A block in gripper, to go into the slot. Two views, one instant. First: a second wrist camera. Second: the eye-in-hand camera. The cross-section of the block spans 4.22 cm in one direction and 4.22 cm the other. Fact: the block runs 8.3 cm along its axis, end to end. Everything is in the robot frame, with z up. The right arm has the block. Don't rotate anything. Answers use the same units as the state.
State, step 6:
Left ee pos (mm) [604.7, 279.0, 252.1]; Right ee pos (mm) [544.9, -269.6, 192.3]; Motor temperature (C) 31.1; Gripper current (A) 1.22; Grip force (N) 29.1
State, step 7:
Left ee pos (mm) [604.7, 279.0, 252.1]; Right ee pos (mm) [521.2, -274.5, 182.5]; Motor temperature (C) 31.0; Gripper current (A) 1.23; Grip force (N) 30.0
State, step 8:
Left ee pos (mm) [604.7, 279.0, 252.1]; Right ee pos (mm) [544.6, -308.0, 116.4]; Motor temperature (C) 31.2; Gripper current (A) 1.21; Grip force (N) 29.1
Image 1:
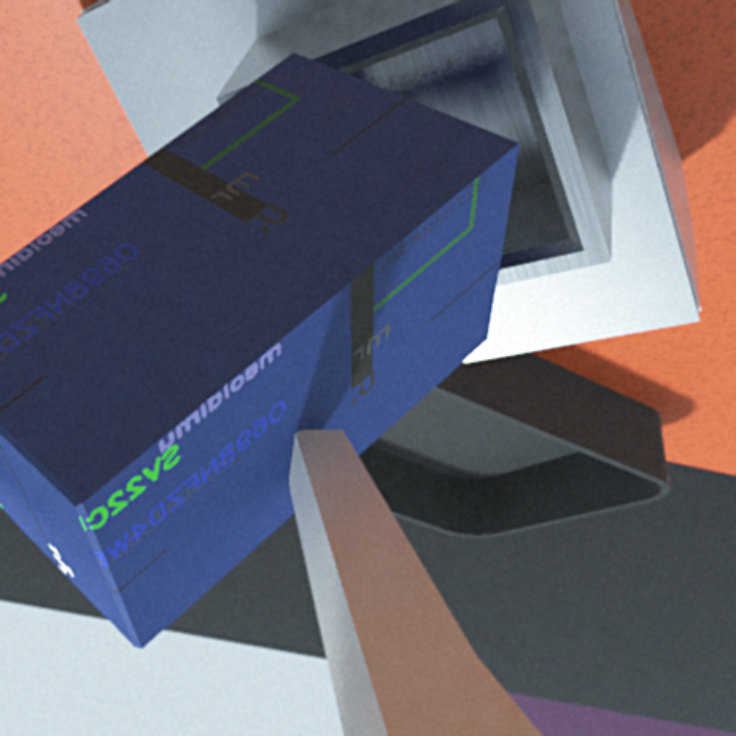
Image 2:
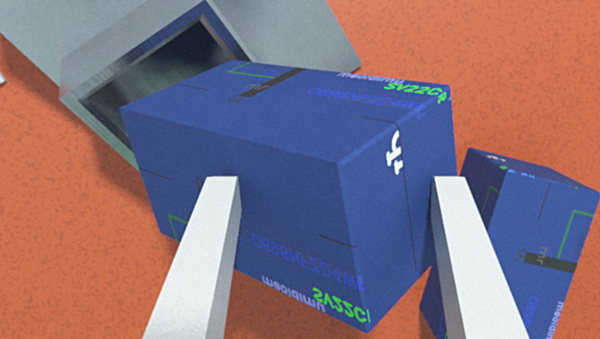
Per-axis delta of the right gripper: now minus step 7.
[23.4, -33.5, -66.1]
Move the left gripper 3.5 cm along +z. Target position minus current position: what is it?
[0.0, 0.0, 35.0]
